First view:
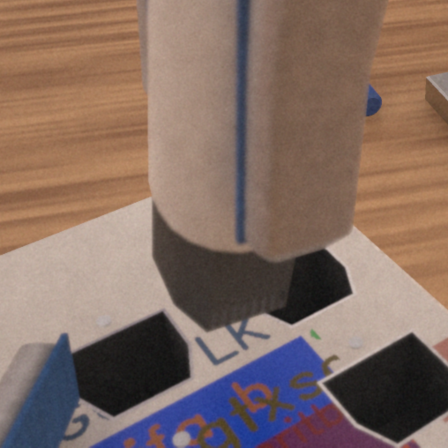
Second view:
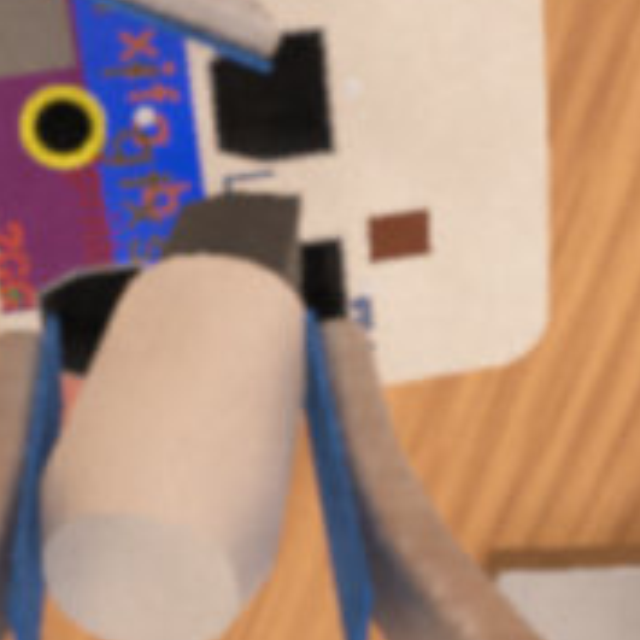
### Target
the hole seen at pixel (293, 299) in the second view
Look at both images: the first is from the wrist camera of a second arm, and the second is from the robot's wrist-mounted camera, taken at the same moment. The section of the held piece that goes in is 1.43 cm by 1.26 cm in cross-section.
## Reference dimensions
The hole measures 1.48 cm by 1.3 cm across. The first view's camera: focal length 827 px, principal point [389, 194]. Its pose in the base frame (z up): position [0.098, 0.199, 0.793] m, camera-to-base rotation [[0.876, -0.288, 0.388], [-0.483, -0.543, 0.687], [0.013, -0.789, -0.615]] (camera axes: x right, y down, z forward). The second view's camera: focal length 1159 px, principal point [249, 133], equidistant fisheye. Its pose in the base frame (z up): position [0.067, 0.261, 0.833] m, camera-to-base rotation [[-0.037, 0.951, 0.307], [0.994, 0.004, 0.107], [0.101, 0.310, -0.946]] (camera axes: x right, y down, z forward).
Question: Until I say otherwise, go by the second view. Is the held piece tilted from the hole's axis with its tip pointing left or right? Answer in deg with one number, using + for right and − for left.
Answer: 14

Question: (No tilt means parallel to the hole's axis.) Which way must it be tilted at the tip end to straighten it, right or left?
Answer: left

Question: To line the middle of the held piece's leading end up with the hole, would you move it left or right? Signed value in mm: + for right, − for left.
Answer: 4.2

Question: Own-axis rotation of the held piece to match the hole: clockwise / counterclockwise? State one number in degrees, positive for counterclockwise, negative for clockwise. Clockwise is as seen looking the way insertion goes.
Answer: 7

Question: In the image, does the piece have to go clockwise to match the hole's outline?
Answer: No.

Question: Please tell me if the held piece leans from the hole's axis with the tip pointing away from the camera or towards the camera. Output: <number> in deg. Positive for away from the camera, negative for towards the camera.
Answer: -1

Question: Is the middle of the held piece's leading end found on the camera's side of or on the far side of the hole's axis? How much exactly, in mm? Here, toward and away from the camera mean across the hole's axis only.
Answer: Camera's side, 14.1 mm

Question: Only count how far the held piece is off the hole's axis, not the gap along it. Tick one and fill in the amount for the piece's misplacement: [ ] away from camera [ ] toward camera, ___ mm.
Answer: Toward camera, 14.1 mm

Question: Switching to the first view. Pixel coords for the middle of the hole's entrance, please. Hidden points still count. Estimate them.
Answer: [298, 283]

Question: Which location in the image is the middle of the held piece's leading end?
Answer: [226, 280]

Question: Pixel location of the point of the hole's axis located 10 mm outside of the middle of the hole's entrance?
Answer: [294, 230]

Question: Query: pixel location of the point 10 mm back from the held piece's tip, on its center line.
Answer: [232, 228]

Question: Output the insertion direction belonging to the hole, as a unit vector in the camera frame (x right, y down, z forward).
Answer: [-0.01, 0.79, 0.61]

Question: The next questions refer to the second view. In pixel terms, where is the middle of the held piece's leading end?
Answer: [240, 250]

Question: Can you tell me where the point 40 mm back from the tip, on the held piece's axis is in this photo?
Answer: [166, 497]

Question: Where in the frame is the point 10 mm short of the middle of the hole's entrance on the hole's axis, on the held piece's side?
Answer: [305, 338]

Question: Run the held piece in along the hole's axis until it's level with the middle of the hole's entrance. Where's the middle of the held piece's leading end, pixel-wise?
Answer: [230, 204]

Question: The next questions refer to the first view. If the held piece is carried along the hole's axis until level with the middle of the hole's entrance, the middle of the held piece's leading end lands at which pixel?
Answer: [237, 351]
